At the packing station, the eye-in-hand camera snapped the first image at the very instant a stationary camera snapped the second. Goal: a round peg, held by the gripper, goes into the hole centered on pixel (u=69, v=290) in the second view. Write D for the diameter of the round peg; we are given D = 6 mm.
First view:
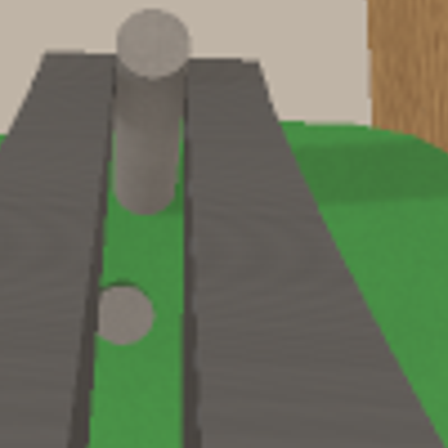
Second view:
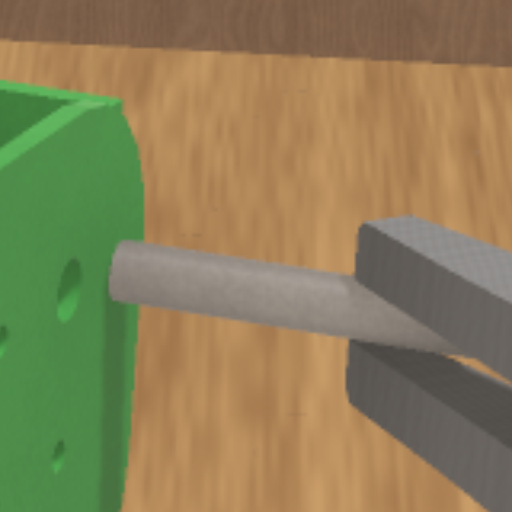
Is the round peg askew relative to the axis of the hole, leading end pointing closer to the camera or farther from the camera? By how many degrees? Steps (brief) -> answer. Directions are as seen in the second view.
If it were straight, the round peg would be seen about 71° from end-on
It's seen about 74° from end-on
Its rear end leans 74 - 71 = 3° farther from the camera, so its leading end points closer to the camera
=> Closer, 3°
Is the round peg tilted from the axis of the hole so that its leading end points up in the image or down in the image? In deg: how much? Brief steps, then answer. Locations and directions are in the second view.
Leading end at (119,270)
20 mm back along its center line: (319,302)
If it were straight, that would be at (316,304)
The difference has a component of 2.7 px up in the image
At about 10.54 px/mm, that's 2.7 / 10.54 = 0.3 mm
Its rear end leans asin(0.3 / 20) = 1° that way, so its leading end points down in the image
=> Down, 1°
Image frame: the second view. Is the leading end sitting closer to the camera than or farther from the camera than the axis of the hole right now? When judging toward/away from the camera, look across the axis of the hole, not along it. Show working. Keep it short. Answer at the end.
The second view: leading end at (119,270), hole at (69,290)
The first view: leading end at (144,185), hole at (122,312)
Let g be the gap along the axis, d the offset away from the second view's camera, and s the offset downward in the second view
s ≈ -2.7 mm
In the second view it looks 4.4 mm out along the axis: 0.94 g + 0.33 d = 4.4
In the first view it looks 12.3 mm out along the axis: 0.21 g + 0.91 d - 0.36 s = 12.3
Solving: g = 0.3 mm, d = 12.4 mm
=> Farther
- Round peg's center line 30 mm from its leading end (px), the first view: (151,72)
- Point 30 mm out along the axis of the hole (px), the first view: (123,234)
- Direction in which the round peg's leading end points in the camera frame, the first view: [-0.01, 0.38, 0.93]
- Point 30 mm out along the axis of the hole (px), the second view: (374,343)
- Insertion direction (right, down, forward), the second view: [-0.88, -0.19, 0.44]
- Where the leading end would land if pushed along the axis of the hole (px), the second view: (116,269)
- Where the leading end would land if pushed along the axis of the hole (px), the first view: (144,186)
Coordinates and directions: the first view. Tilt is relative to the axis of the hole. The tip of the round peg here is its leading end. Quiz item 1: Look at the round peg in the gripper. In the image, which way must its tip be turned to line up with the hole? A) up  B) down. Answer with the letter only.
A
